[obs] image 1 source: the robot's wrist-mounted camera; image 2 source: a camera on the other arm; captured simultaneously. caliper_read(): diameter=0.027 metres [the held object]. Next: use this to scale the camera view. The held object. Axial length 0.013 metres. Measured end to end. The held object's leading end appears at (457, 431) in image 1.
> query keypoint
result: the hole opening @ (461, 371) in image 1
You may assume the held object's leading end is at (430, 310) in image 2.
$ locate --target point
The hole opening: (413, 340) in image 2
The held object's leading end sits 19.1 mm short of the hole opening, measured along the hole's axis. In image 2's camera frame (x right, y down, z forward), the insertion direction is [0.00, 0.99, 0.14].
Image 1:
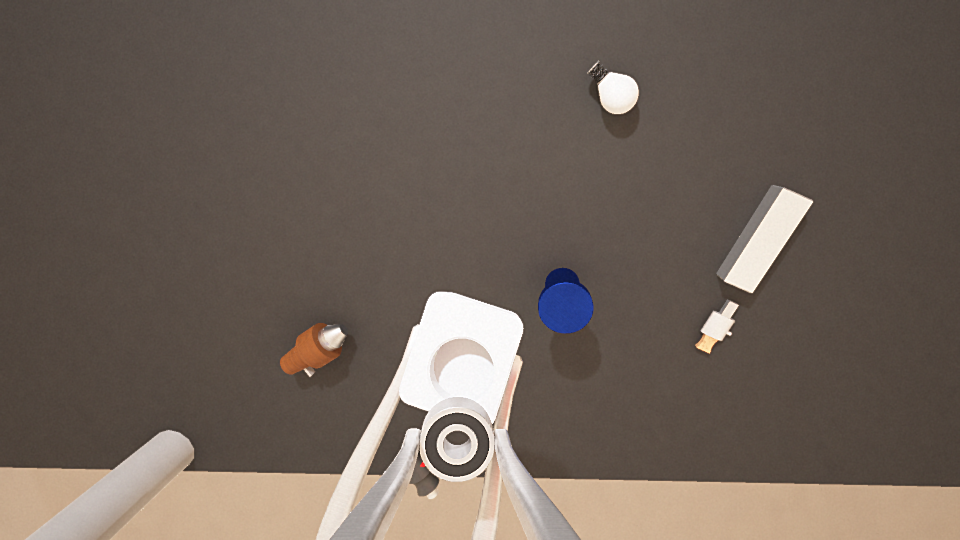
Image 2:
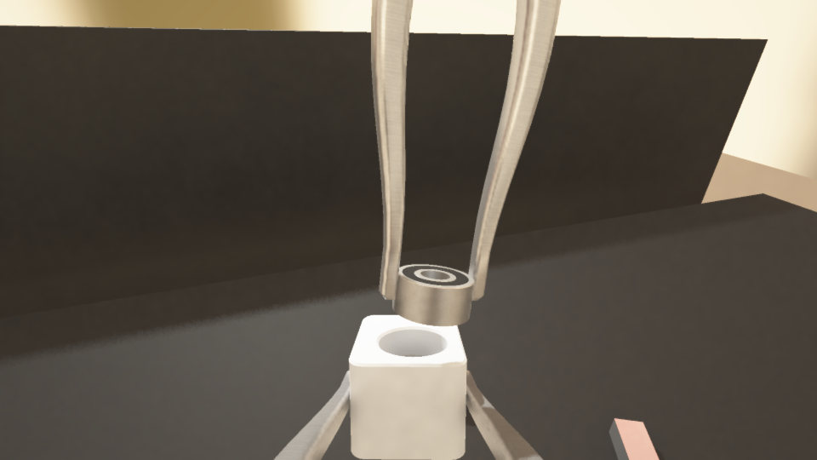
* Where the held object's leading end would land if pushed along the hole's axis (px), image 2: (430, 362)
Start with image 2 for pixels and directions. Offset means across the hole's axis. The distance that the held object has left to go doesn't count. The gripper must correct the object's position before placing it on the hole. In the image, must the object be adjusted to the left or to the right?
To the left
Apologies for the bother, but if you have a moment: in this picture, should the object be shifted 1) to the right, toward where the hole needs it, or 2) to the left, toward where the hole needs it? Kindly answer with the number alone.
2
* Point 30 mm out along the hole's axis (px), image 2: (413, 267)
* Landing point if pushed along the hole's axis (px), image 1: (462, 418)
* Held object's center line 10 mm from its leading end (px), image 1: (457, 441)
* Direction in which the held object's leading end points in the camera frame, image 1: [-0.04, -0.01, 1.00]
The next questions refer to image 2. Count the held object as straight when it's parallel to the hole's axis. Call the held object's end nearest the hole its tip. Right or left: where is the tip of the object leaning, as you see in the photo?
left
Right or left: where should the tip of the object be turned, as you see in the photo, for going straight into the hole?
right
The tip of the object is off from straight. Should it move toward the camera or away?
toward
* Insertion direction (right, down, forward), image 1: [0.05, 0.05, 1.00]
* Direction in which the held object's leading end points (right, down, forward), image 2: [-0.11, 0.98, 0.17]
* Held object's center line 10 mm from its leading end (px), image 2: (434, 282)
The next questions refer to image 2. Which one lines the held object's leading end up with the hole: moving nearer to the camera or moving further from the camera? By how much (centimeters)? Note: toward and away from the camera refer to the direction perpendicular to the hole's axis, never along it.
1.86 cm further
